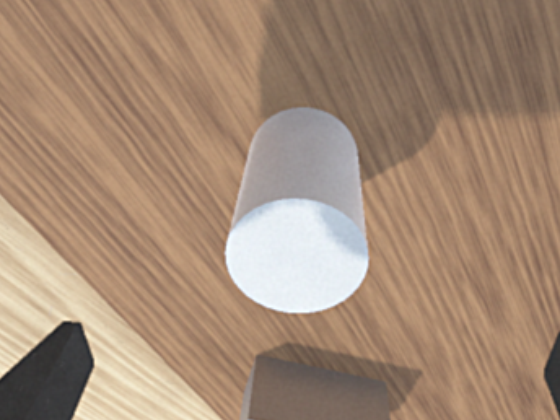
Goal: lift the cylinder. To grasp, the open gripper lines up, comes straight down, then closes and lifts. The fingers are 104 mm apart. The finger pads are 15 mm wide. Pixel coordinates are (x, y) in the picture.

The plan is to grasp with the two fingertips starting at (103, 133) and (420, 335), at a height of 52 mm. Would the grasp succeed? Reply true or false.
true
